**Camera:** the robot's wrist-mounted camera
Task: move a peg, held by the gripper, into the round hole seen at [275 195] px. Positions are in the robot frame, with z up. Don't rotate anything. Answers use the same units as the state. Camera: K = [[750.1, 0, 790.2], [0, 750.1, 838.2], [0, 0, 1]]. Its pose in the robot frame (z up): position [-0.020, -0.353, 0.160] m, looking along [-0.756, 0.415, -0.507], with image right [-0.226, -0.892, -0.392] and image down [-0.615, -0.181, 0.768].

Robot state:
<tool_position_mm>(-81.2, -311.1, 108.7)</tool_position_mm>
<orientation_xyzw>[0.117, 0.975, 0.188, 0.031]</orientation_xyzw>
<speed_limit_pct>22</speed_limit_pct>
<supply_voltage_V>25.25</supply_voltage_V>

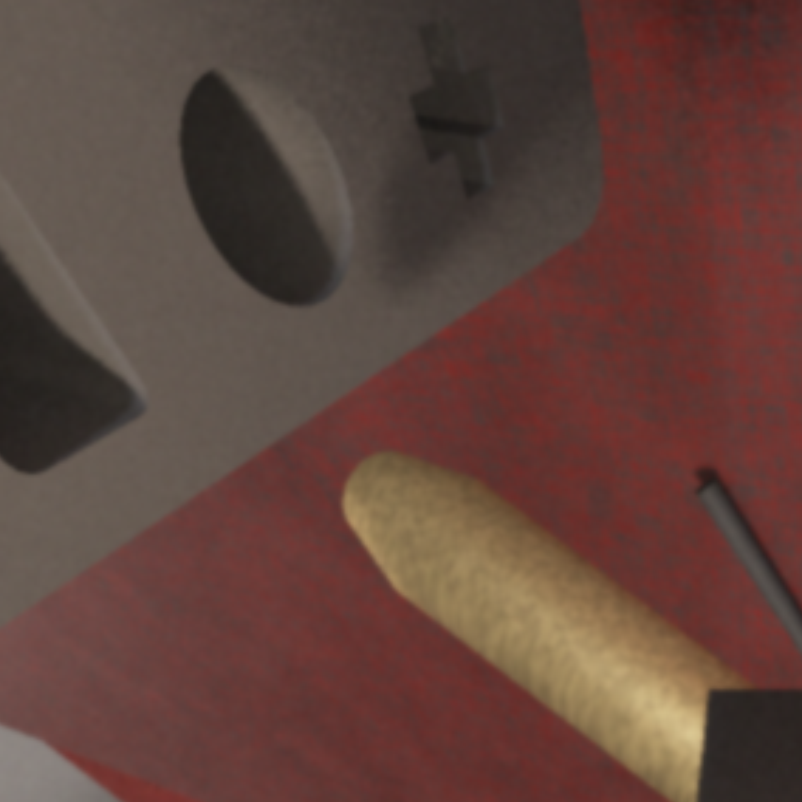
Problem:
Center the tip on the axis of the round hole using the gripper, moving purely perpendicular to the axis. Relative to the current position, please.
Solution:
(21.3, -5.5, -18.6)
